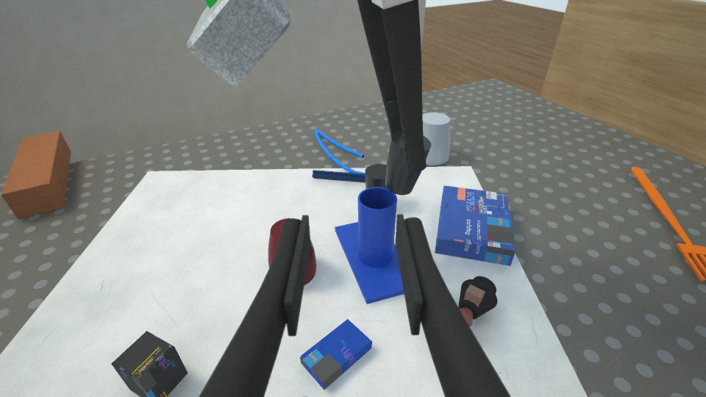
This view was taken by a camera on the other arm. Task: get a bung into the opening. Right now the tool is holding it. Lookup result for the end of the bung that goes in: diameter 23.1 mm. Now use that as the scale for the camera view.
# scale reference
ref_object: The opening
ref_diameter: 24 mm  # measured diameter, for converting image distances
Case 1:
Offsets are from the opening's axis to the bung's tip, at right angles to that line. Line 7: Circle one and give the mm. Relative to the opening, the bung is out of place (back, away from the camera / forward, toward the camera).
Back, away from the camera, 3 mm
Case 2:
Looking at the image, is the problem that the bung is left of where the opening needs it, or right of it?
It's right of it.
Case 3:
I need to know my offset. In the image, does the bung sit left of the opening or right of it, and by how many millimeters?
Right of it, 14 mm
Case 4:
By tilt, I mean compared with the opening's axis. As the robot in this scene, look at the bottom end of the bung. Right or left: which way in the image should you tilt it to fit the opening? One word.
right
